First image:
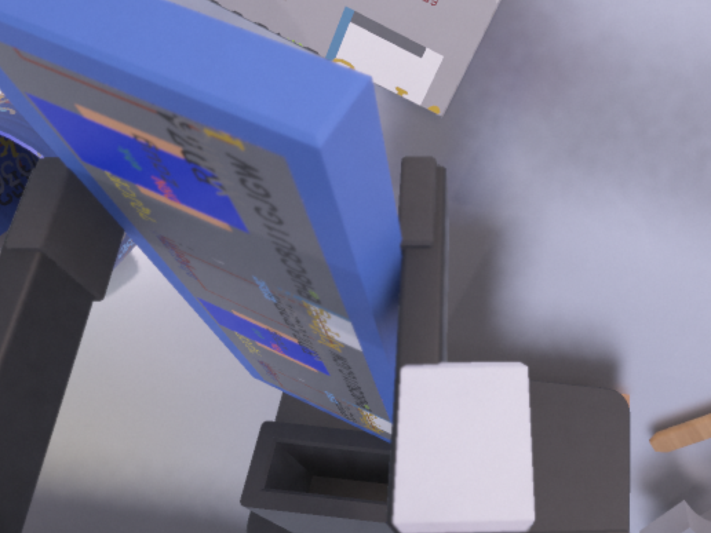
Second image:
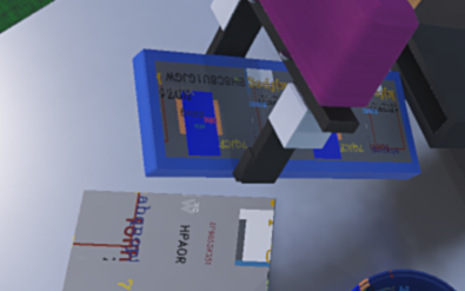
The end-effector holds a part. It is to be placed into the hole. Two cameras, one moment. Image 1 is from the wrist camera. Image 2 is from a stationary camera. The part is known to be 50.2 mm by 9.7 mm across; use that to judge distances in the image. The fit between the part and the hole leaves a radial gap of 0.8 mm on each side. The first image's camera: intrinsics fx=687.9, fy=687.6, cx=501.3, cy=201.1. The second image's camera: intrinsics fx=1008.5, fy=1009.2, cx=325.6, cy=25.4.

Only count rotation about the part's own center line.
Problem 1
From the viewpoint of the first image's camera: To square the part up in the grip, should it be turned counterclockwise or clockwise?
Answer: counterclockwise
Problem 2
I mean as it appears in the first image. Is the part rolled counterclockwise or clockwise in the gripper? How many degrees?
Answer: clockwise, 25.2 deg
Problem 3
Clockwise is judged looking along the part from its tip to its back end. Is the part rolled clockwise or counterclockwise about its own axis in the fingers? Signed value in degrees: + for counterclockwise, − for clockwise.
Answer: 25.2
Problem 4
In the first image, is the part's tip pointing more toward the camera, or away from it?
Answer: away
